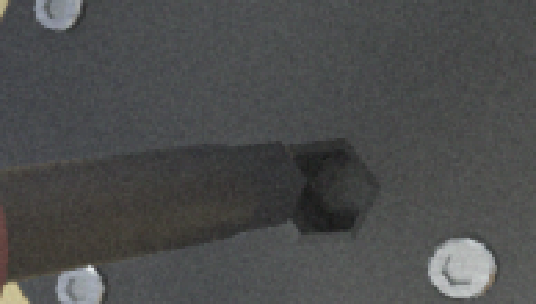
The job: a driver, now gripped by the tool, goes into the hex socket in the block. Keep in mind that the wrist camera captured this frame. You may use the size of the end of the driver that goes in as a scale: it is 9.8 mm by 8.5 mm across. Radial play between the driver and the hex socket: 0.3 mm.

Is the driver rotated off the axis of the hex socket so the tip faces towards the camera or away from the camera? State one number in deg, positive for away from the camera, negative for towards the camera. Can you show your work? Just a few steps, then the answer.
Tip at (264, 183)
30 mm back along its center line: (92, 211)
If it were straight, that would be at (135, 188)
The difference has a component of 45.7 px away from the camera
At about 10.45 px/mm, that's 45.7 / 10.45 = 4.4 mm
Its back end leans asin(4.4 / 30) = 8° that way, so its tip points towards the camera
So: -8
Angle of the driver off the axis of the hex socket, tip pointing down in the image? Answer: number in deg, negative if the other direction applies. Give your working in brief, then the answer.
Tip at (264, 183)
30 mm back along its center line: (92, 211)
If it were straight, that would be at (135, 188)
The difference has a component of 21.8 px down in the image
At about 11.17 px/mm, that's 21.8 / 11.17 = 2.0 mm
Its back end leans asin(2.0 / 30) = 4° that way, so its tip points up in the image
So: -4
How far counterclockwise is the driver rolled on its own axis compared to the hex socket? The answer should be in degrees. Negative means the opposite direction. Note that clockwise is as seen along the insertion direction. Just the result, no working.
-1
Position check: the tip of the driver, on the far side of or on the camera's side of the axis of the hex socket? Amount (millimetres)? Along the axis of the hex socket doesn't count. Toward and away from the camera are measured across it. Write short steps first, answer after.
Tip at (264, 183), hex socket at (318, 192)
Gap along the axis ≈ 12.2 mm
Pushed straight in, it lands at (305, 182)
Its miss has a component of 13.0 px away from the camera
Scale that way ≈ 9.36 px/mm
Offset = 13.0 / 9.36 = 1.4 mm
So: Far side, 1.4 mm
